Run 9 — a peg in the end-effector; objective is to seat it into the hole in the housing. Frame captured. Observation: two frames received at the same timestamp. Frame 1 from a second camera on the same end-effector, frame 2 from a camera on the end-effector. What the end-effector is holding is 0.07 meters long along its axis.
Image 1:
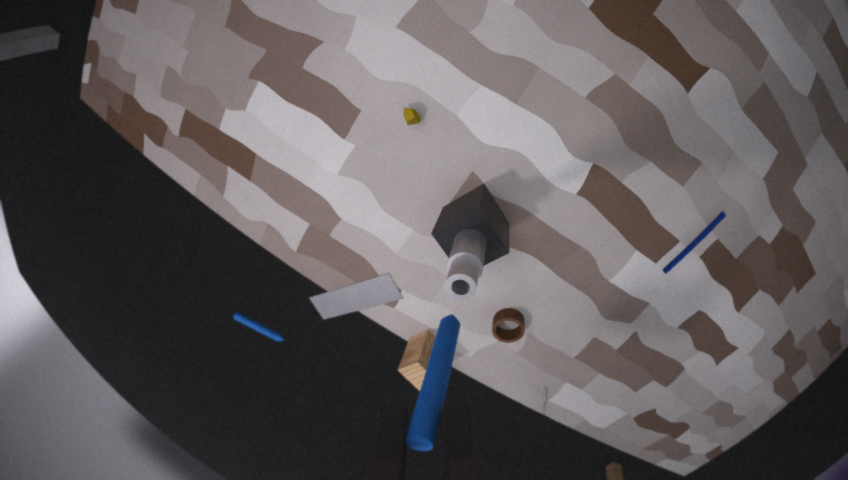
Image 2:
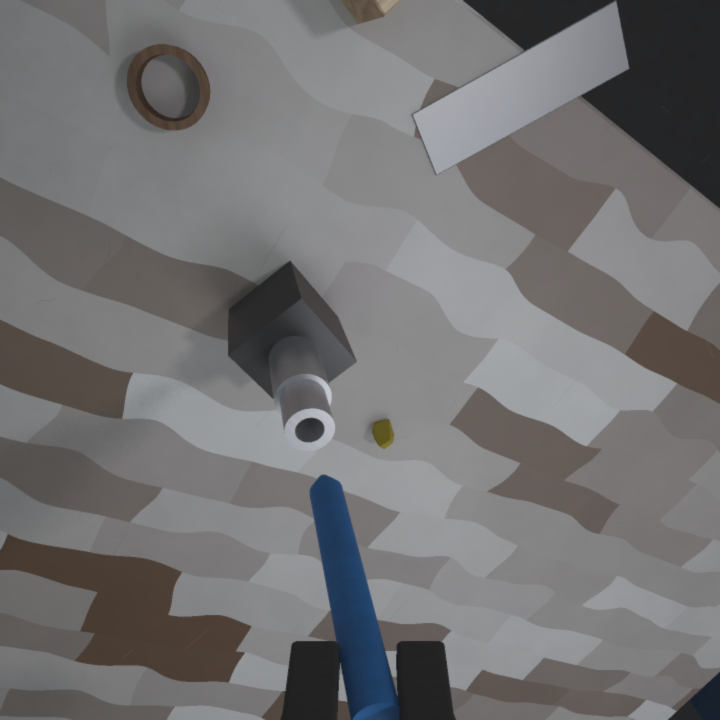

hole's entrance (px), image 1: (460, 287)
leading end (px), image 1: (451, 316)
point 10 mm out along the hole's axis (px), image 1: (458, 298)
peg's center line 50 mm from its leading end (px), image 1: (431, 398)
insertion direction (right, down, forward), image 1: [0.21, -0.44, 0.87]
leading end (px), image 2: (323, 478)
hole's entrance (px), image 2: (309, 430)
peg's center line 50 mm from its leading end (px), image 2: (355, 625)
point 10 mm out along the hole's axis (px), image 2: (313, 448)
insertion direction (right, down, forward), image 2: [-0.21, -0.46, 0.86]
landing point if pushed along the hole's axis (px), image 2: (312, 429)
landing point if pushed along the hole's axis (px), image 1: (458, 287)
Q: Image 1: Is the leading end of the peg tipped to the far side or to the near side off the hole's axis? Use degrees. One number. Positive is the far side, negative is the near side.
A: 0
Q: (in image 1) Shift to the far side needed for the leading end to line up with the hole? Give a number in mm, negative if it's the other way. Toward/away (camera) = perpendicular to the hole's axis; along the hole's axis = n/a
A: -0.1
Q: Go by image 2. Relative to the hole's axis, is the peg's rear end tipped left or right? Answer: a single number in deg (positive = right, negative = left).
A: 0
